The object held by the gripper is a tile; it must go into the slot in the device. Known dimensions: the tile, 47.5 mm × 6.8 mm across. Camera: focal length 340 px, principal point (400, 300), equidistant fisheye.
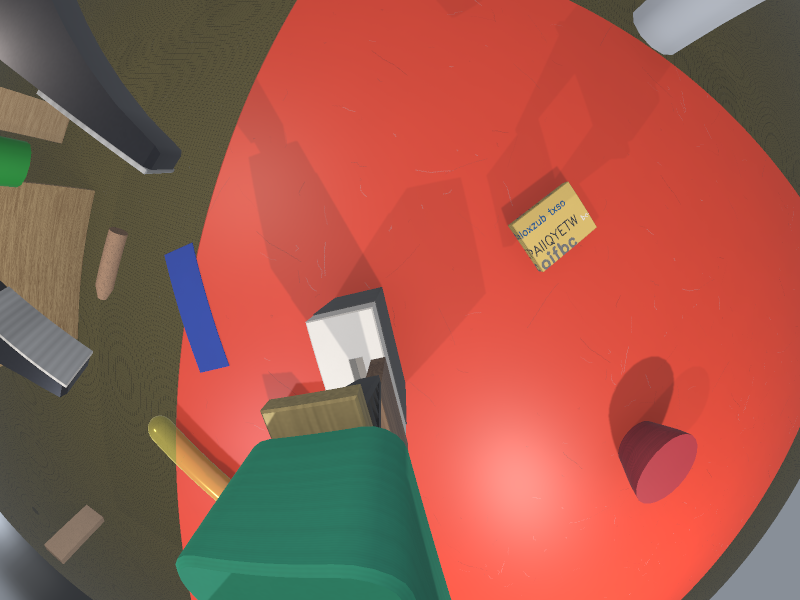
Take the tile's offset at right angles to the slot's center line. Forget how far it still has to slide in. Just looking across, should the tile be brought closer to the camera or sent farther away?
farther away

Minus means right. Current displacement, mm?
-12.0 mm

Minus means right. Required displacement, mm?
12.0 mm
